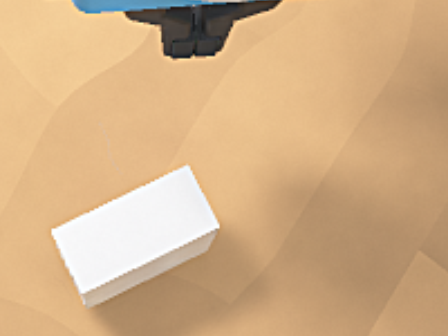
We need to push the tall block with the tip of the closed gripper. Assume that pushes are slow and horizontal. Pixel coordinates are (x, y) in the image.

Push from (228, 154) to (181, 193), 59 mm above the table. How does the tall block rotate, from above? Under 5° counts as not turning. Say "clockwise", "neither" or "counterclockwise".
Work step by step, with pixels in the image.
In the image, it goes mostly left.
The center of mass is at (134, 241). Projected to the push's height, it's at (135, 231).
The push's line passes through the center of mass.
Pushing left, through the center of mass, slides it with almost no turn.
Answer: neither
